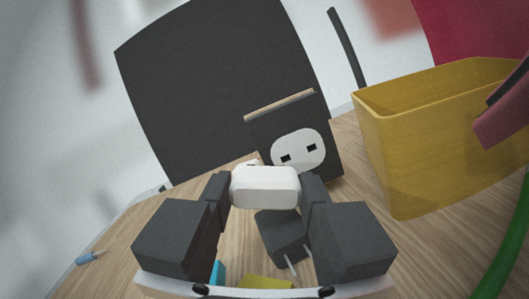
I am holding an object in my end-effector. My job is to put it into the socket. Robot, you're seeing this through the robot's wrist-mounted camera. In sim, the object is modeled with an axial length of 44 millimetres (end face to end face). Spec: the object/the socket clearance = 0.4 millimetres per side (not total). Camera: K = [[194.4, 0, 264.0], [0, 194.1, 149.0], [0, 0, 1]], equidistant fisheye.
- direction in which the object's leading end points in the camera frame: [0.01, -0.33, 0.95]
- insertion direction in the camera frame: [0.00, -0.28, 0.96]
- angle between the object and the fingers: 0 deg
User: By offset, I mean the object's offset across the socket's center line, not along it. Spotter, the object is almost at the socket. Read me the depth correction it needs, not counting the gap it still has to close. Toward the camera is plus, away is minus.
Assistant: +1 mm
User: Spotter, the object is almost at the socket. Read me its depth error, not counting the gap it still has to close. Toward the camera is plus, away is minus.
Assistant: -1 mm
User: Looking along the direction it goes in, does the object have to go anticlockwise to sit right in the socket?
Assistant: Yes
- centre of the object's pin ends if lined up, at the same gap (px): [300, 156]
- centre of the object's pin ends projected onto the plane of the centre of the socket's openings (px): [265, 163]
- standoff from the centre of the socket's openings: 7 mm
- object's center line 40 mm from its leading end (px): [265, 195]
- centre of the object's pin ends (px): [265, 166]
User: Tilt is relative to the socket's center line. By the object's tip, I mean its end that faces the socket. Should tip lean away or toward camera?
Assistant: away
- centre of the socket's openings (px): [298, 153]
